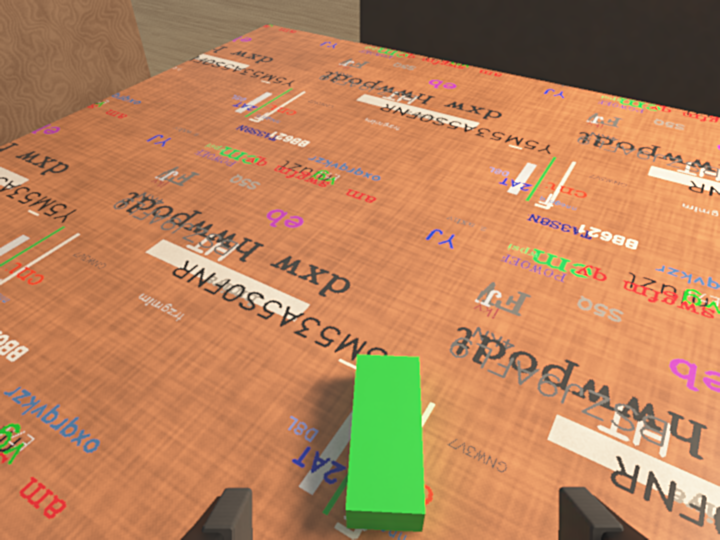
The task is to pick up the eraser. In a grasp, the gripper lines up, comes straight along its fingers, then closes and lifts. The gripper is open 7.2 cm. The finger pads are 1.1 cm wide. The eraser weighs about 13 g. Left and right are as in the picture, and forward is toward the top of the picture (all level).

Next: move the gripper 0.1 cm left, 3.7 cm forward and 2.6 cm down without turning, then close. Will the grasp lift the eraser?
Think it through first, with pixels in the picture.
Open fingertips: [277, 432] and [502, 431]
Their height above the table: 1.3 cm
Way in: clear.
The fingers overlap it by 0.6 cm from their tips.
Width at the pads: 2.2 cm
Once gripped, the pads press on it head-on.
Weight: about 13 g
Center of mass: [386, 434]
The pads can hold that.
Answer: Yes.
